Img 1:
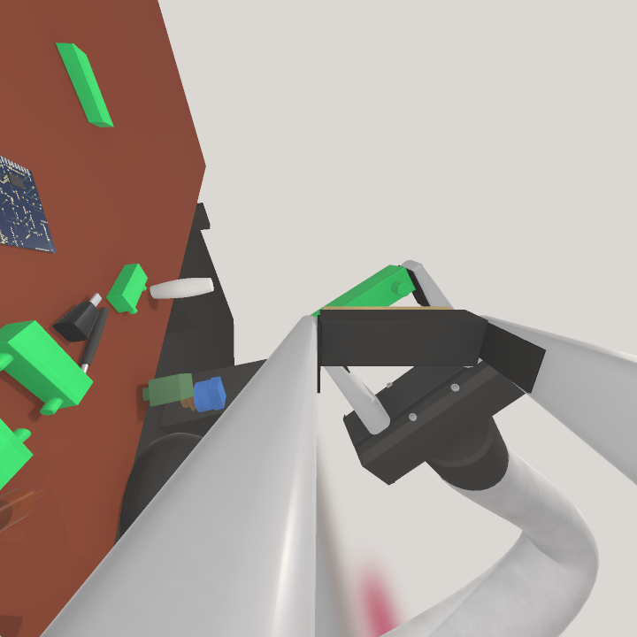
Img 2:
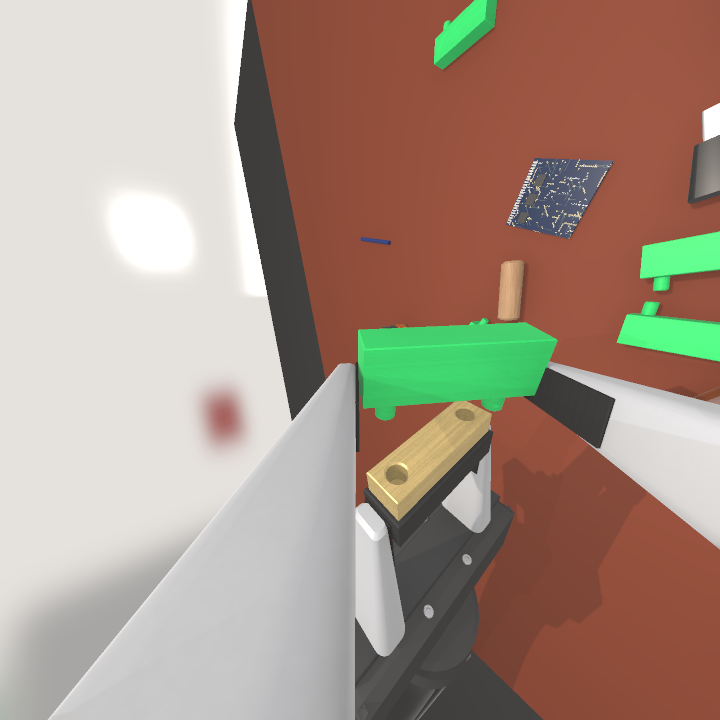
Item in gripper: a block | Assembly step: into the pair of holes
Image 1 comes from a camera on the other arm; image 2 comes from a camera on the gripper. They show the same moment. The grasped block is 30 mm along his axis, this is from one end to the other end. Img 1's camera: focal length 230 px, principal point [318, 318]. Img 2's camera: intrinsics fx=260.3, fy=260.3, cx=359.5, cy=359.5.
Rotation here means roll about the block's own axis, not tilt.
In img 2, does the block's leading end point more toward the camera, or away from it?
away
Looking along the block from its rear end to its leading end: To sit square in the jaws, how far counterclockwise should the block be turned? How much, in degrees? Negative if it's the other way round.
-6
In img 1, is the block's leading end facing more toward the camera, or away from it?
toward
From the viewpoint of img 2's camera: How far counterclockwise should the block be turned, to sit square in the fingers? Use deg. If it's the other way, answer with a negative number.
-6
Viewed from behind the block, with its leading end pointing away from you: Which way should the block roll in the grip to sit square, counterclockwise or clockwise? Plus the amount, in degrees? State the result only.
6 degrees clockwise
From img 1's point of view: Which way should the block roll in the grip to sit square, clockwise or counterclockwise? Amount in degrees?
6 degrees counterclockwise
